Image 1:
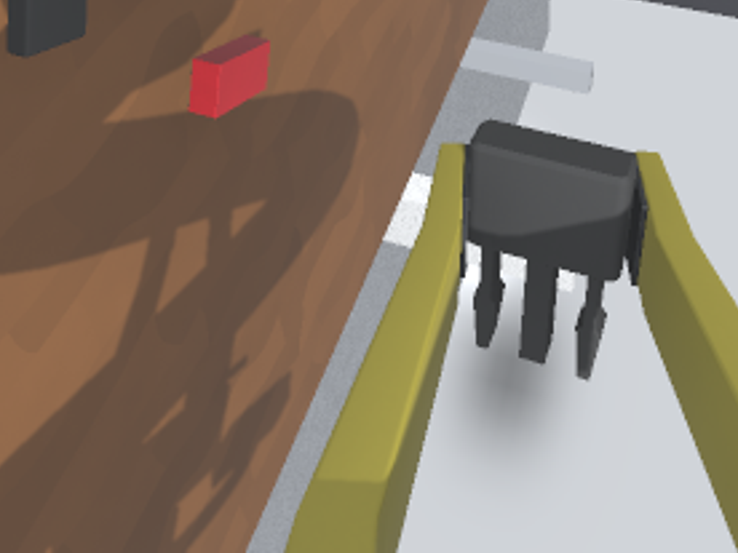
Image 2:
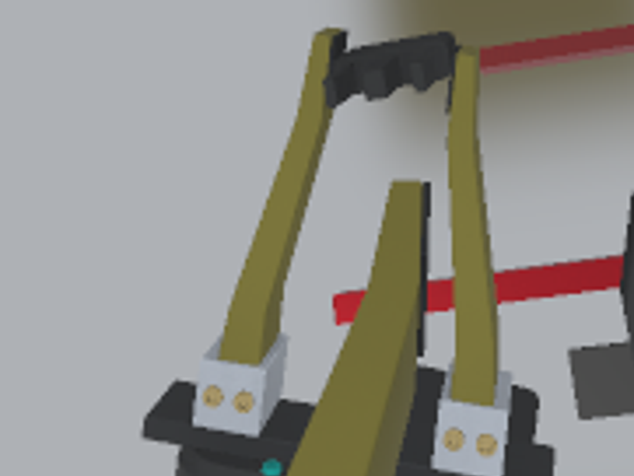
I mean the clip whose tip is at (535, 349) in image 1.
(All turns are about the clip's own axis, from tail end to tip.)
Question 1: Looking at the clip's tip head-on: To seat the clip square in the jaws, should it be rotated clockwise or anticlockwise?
Clockwise

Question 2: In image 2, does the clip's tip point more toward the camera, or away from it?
Toward

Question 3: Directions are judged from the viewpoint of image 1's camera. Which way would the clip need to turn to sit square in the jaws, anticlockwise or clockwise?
Anticlockwise

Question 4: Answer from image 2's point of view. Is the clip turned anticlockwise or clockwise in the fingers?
Anticlockwise

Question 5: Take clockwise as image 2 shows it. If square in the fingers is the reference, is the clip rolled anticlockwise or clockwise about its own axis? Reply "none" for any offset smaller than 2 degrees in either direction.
Anticlockwise
